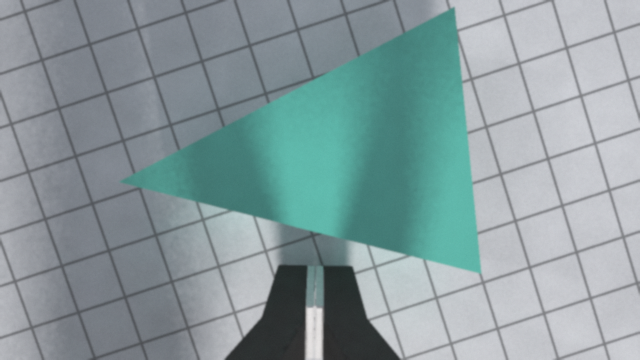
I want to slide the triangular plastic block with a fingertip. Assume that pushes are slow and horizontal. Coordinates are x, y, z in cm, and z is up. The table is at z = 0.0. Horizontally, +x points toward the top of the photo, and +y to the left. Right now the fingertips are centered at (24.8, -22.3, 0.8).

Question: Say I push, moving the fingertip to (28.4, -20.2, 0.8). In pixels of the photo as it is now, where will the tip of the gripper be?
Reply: (247, 176)

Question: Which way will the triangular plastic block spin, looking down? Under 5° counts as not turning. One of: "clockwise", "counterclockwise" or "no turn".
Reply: clockwise

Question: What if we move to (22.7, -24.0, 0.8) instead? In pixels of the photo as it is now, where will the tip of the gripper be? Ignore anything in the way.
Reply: (368, 354)
